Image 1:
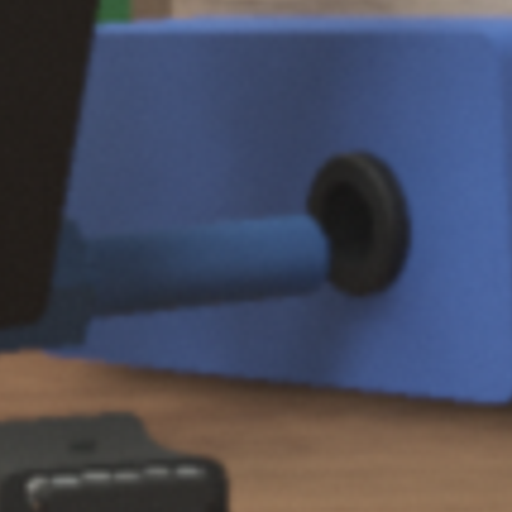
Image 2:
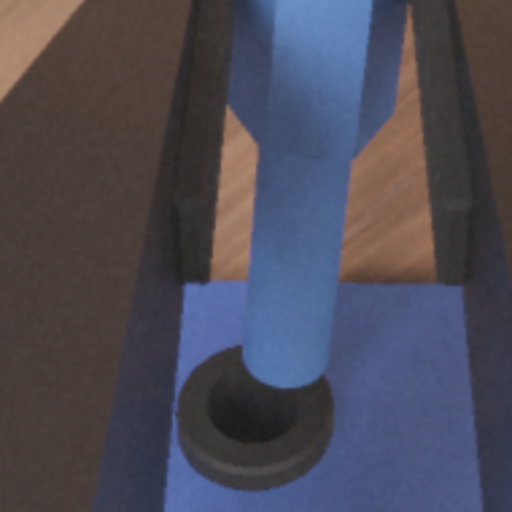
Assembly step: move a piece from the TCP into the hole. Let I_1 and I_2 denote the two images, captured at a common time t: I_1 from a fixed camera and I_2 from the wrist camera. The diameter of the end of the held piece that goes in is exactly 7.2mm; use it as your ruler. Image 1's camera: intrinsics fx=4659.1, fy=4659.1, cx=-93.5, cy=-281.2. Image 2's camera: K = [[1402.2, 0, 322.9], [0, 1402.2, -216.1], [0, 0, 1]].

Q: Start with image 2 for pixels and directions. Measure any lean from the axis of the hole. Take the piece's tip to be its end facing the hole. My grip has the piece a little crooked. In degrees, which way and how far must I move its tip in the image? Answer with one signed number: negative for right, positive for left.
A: -5°
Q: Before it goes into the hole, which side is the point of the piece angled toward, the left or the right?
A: It's angled toward the left.
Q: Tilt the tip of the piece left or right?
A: Right
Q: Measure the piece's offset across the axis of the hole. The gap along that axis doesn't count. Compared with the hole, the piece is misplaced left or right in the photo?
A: Right
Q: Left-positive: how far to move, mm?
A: 2.6 mm
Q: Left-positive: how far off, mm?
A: -2.6 mm
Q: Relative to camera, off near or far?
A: Far
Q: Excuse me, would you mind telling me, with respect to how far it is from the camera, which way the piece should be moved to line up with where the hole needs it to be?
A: Nearer the camera
